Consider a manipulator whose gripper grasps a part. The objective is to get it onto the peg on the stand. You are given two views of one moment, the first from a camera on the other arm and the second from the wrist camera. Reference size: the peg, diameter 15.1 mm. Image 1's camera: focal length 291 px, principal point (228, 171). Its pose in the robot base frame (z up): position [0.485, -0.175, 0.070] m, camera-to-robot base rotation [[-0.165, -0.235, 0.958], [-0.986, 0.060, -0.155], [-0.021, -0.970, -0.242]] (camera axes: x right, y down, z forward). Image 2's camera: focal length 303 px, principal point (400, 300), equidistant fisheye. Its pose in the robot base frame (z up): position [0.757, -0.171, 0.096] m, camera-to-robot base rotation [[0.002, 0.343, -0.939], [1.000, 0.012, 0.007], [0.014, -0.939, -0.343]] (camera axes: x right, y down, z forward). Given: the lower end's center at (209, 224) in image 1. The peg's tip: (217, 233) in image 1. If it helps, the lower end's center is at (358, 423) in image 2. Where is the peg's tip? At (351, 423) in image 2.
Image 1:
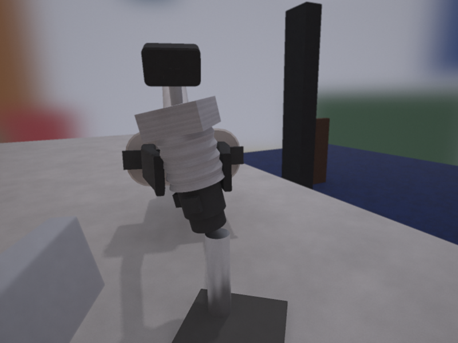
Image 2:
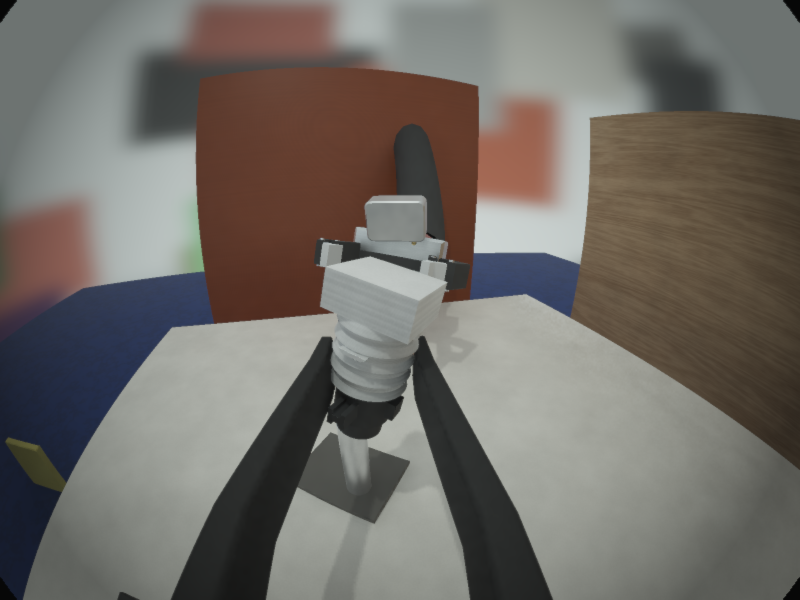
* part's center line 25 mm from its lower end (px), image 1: (199, 187)
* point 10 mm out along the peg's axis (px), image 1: (216, 218)
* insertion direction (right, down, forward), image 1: [0.02, 0.97, 0.24]
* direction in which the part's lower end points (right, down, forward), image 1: [0.22, 0.94, 0.26]
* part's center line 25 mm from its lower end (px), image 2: (367, 382)
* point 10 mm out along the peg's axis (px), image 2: (349, 408)
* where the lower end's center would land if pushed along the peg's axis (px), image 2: (359, 429)
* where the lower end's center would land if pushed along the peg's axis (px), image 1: (209, 231)
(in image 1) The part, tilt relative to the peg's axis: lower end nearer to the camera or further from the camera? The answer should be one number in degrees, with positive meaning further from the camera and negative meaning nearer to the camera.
1
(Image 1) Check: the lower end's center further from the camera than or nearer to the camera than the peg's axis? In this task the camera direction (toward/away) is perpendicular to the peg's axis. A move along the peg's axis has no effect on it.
further
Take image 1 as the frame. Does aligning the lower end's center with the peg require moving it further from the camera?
no
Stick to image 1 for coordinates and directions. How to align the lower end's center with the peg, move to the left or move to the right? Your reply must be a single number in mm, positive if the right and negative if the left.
4.8
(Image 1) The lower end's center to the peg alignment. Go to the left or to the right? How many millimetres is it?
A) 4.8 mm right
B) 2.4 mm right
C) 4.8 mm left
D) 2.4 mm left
A
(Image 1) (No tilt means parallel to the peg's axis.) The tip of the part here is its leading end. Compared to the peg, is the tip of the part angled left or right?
Right.
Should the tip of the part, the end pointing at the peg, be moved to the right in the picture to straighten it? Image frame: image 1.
No
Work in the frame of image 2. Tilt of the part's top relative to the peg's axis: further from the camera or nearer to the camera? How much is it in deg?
3° nearer
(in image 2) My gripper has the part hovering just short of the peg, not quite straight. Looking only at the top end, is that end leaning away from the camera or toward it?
Toward the camera.
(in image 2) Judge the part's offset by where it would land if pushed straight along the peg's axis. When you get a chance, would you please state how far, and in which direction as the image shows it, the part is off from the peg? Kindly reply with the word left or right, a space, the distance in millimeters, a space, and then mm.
right 3.7 mm
